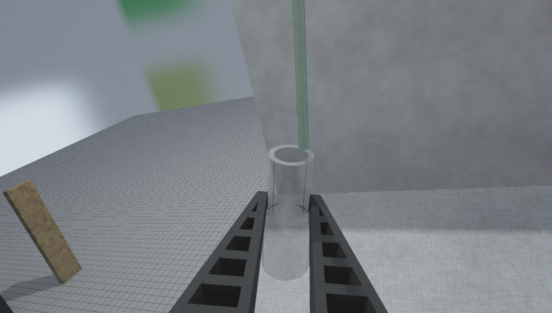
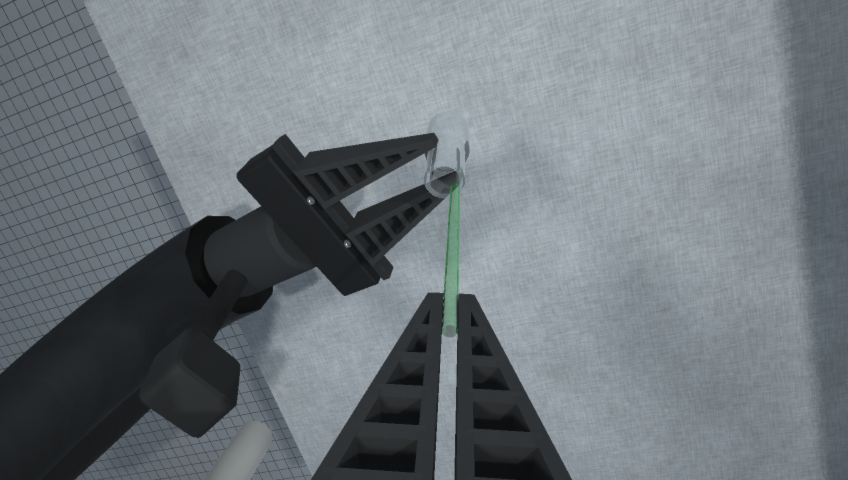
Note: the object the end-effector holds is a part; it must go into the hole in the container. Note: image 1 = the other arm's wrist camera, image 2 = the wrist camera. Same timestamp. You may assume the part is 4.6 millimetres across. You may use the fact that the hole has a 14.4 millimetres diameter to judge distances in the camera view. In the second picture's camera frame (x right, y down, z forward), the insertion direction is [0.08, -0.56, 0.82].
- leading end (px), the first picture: [303, 148]
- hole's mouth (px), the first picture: [291, 154]
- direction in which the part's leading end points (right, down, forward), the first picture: [0.07, 0.91, 0.40]
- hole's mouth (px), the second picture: [444, 180]
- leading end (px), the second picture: [455, 188]
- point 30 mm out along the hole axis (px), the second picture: [441, 212]
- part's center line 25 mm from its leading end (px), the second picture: [454, 208]
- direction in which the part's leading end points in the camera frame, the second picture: [0.08, -0.46, 0.88]
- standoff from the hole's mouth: 2 mm
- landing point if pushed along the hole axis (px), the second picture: [455, 186]
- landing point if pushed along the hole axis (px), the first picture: [303, 152]
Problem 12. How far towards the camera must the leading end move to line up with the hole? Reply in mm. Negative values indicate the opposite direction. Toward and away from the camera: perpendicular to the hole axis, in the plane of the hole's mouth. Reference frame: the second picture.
3
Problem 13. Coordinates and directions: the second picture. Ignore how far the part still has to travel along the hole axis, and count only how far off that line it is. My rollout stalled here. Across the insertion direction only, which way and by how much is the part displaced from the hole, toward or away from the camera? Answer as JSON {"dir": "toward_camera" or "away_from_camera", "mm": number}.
{"dir": "away_from_camera", "mm": 3}
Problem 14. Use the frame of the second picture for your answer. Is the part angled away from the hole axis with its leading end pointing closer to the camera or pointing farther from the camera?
farther
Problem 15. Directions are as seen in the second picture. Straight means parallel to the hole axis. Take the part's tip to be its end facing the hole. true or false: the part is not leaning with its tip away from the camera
false
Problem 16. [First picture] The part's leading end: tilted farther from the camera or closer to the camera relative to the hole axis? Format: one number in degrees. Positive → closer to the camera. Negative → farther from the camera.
3.5
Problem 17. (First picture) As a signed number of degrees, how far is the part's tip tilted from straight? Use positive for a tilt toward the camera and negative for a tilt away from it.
+3.5°
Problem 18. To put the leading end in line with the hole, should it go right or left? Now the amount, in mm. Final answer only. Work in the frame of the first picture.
5 mm left
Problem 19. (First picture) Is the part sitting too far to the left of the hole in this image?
No
